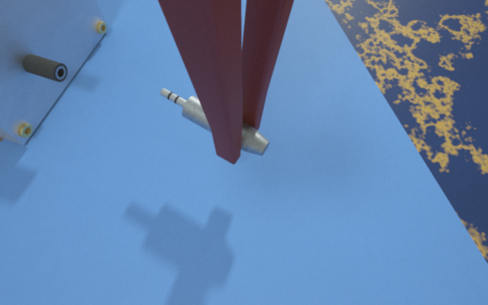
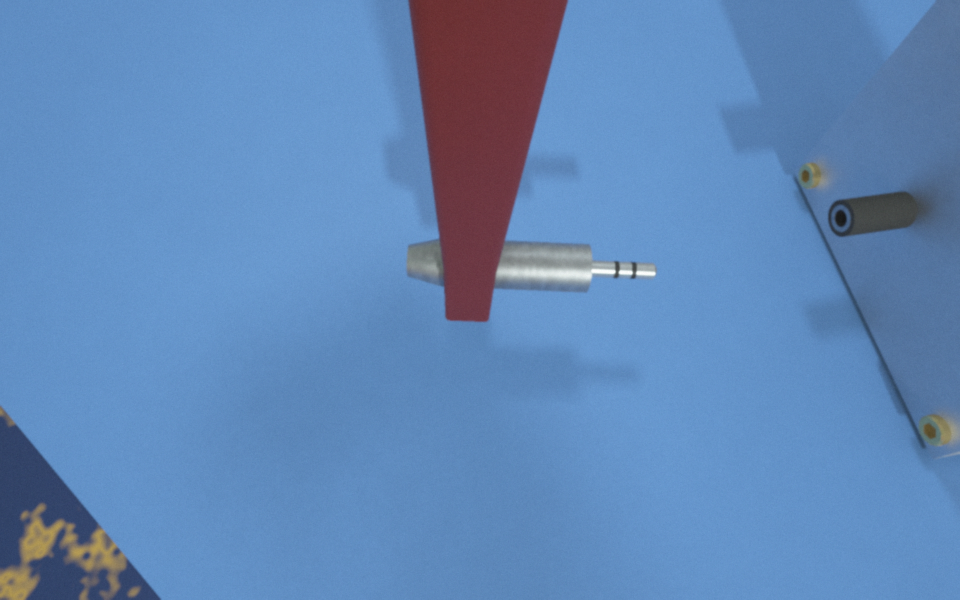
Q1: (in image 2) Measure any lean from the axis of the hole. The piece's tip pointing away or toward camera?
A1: toward

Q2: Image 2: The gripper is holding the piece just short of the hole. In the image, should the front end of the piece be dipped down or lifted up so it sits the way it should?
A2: up

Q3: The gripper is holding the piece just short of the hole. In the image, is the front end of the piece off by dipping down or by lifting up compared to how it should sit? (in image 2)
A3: down

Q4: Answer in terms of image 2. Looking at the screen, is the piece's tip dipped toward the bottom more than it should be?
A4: Yes

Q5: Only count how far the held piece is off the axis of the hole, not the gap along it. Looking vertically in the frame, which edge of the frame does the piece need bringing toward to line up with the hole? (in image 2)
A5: The top edge

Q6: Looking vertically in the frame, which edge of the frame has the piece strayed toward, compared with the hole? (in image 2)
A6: The bottom edge

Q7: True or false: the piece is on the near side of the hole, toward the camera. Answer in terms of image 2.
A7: True

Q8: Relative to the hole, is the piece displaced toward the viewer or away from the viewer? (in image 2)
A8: Toward the viewer
